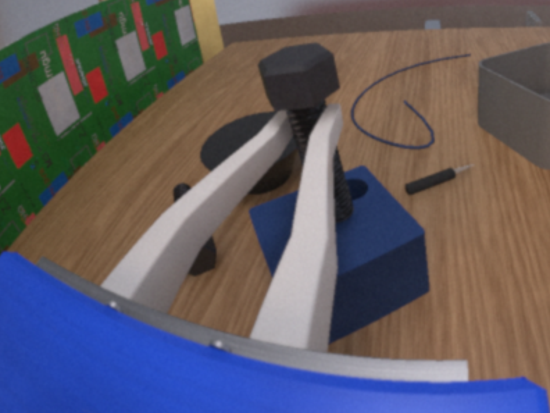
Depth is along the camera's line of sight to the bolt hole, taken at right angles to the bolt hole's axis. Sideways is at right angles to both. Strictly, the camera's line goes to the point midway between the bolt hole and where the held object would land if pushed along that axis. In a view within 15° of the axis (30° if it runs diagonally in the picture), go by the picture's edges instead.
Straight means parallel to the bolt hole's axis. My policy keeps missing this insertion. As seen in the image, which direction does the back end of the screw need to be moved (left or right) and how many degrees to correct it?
Right, 2.3 degrees
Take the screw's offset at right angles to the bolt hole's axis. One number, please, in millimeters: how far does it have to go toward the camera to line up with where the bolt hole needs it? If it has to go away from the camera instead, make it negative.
-22.6 mm
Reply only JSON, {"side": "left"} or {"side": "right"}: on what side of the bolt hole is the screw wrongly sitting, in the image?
{"side": "left"}
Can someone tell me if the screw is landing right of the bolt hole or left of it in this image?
It's landing left of it.
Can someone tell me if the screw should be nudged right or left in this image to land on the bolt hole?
It should be nudged right.
